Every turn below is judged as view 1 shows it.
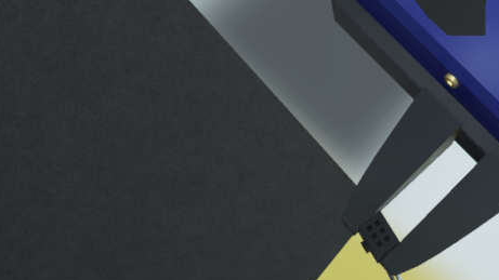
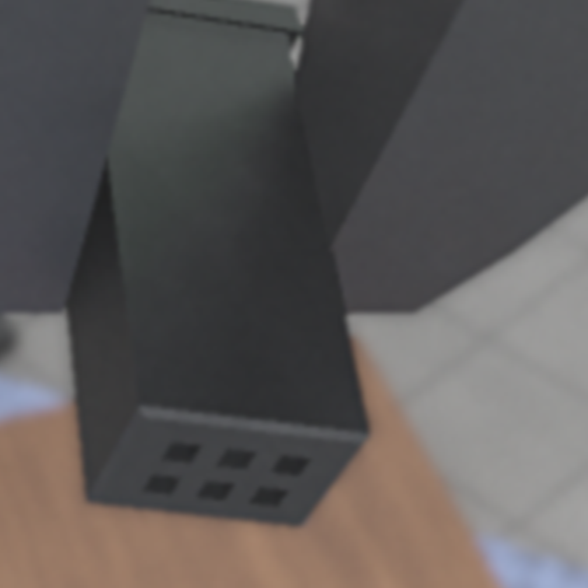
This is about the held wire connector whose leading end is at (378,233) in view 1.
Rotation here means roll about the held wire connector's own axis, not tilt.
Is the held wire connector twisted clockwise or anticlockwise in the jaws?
Clockwise
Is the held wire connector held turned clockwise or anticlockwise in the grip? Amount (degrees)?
Clockwise, 11°
